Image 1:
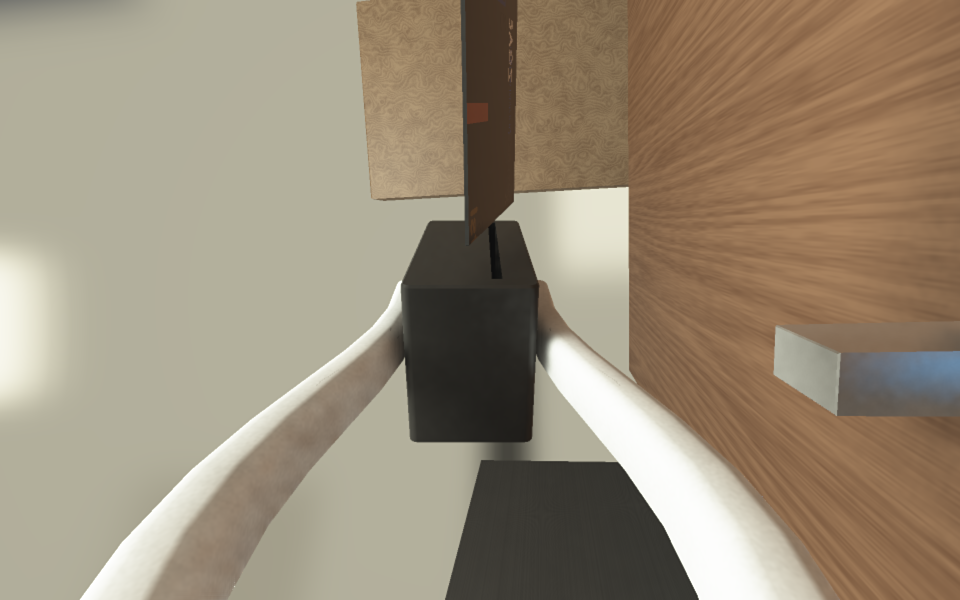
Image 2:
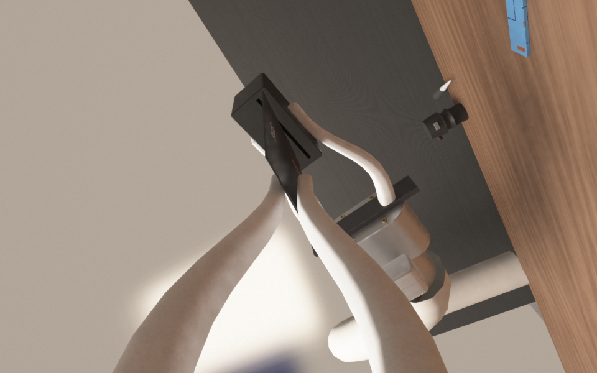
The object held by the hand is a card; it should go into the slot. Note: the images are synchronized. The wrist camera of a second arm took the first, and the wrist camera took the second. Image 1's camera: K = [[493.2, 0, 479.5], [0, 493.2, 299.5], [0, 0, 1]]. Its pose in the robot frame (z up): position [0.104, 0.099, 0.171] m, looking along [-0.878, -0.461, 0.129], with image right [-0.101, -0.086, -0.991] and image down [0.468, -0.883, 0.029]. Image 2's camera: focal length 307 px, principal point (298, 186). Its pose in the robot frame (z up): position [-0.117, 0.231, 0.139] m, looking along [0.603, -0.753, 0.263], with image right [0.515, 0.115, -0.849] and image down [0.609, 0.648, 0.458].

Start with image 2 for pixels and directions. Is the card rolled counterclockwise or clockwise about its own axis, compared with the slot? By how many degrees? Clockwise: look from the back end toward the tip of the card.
clockwise, 14 deg
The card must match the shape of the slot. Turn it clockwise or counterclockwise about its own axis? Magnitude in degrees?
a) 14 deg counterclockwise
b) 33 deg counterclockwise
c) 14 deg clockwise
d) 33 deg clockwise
a
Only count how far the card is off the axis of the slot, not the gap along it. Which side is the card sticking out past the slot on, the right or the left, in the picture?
left
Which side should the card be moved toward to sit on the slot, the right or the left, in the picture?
right
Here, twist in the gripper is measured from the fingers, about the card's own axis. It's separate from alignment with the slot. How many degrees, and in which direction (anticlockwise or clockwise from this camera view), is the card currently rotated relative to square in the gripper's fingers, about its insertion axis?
25°, anticlockwise
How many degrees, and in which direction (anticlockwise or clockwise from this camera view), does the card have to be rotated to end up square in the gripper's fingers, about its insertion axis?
25°, clockwise
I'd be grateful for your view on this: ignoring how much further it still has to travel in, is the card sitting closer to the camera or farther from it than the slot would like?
closer
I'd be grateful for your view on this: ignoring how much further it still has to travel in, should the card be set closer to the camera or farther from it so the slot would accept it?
farther
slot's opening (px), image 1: (493, 245)
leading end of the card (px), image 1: (493, 220)
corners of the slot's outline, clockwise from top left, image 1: (487, 222), (495, 222), (502, 278), (491, 278)
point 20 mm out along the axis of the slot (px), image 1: (494, 168)
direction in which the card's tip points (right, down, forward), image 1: [0.01, 0.93, 0.37]
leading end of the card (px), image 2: (281, 128)
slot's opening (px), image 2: (285, 130)
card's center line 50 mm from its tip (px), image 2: (288, 166)
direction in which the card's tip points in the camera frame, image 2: [-0.12, -0.55, 0.83]
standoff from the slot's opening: 0.0057 m
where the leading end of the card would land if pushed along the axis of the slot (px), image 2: (280, 125)
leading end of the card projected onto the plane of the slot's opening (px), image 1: (493, 240)
